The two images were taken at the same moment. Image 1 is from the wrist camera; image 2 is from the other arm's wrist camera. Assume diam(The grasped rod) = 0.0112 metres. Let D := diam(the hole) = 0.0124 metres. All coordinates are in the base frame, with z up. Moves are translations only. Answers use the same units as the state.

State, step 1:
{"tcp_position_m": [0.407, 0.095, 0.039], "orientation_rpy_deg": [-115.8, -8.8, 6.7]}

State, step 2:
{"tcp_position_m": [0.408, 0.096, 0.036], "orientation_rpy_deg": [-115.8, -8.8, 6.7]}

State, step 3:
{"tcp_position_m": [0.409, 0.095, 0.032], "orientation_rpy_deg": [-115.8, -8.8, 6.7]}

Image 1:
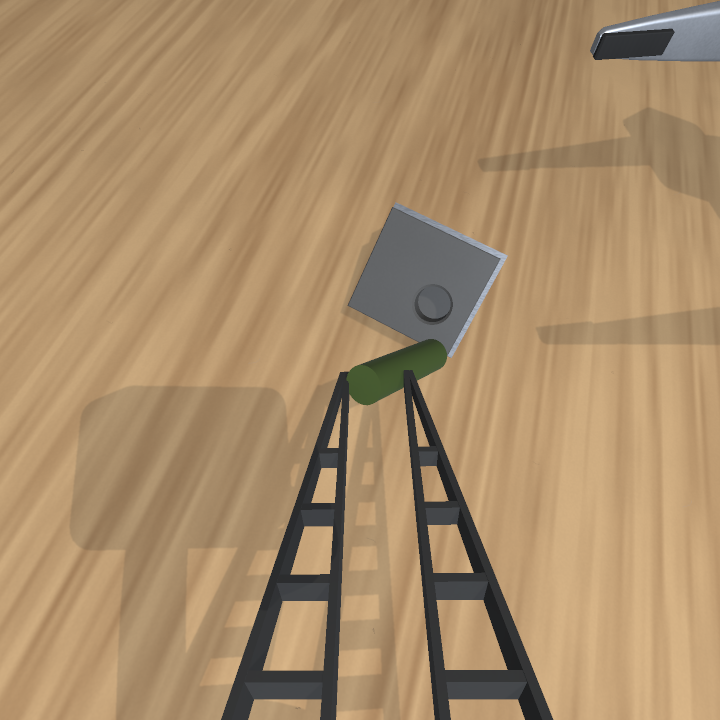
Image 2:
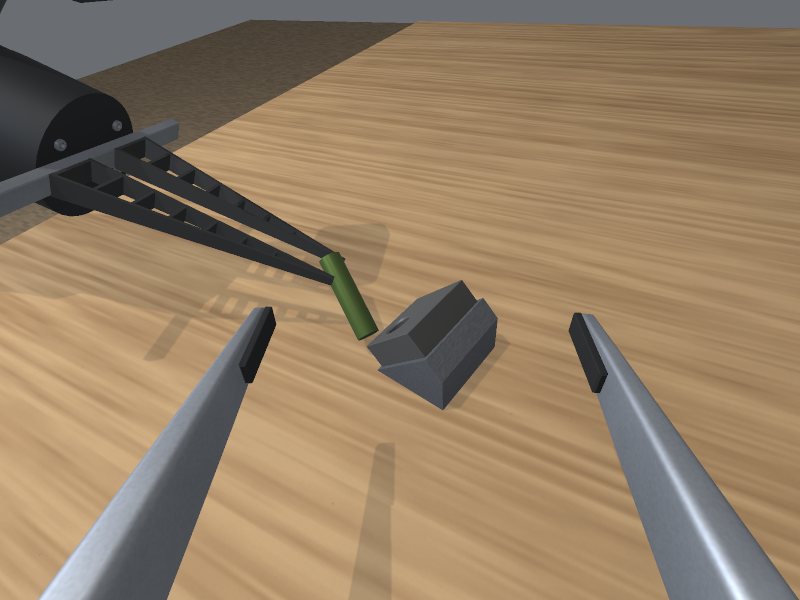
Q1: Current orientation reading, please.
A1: [-115.8, -8.8, 6.7]
